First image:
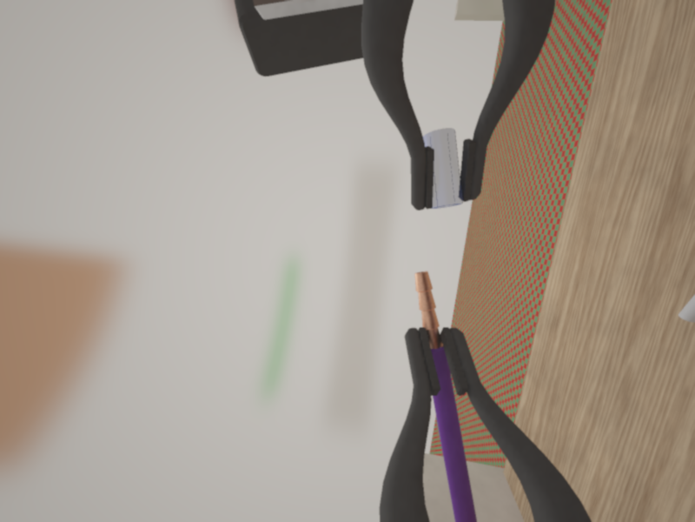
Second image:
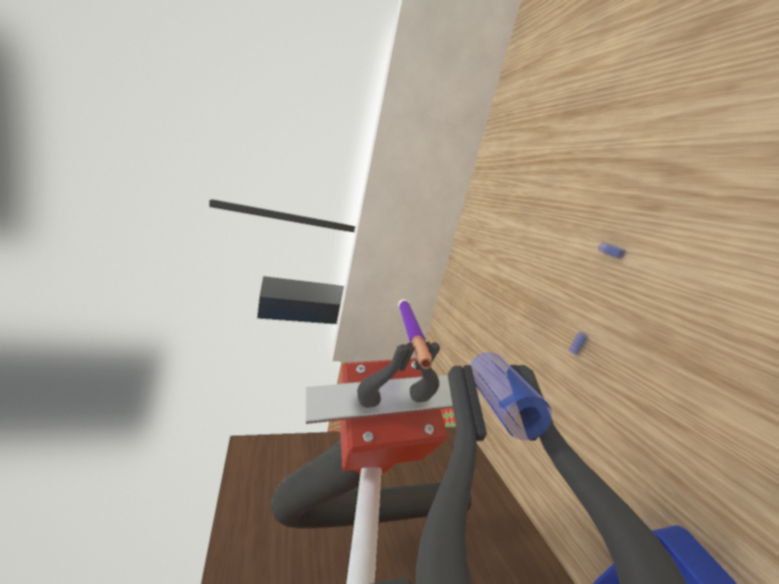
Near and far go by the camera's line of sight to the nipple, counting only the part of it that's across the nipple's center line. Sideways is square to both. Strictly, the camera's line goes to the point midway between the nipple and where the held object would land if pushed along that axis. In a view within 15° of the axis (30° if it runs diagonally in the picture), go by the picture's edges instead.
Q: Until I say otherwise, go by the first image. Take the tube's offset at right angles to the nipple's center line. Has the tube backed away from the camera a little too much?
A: Yes
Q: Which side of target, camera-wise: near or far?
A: Far.
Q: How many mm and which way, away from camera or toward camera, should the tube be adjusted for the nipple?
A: 11 mm toward the camera.
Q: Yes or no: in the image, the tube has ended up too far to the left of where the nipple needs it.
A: No
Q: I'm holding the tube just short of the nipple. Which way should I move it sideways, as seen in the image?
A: Left.
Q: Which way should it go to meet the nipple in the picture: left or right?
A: Left
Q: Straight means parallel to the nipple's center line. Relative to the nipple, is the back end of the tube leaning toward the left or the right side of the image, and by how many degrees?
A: Toward the right side, 4 degrees
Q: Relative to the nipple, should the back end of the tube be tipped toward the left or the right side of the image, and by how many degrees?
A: Toward the left side, 4 degrees
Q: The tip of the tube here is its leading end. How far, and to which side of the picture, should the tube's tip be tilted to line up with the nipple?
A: 4° to the right
